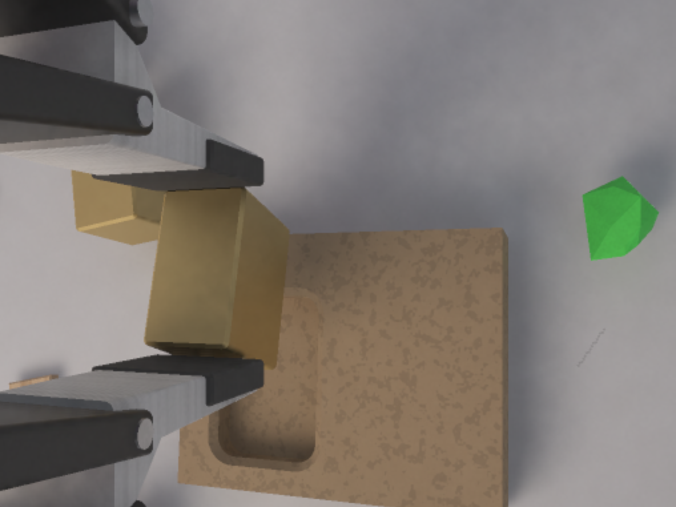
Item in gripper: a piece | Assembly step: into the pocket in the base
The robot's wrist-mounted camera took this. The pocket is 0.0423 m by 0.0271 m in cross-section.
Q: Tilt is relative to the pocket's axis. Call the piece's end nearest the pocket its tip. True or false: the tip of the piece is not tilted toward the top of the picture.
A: True
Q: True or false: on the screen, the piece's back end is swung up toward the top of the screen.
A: True
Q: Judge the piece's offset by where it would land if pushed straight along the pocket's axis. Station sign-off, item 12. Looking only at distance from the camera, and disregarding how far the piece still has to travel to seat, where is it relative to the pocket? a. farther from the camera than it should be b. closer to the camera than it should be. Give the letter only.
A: a
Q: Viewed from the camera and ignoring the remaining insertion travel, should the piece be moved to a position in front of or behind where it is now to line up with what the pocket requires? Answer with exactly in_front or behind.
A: in_front
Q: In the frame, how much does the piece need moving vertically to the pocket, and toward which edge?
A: 19.5 mm, toward the bottom edge
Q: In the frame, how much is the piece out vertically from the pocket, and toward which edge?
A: 19.5 mm, toward the top edge
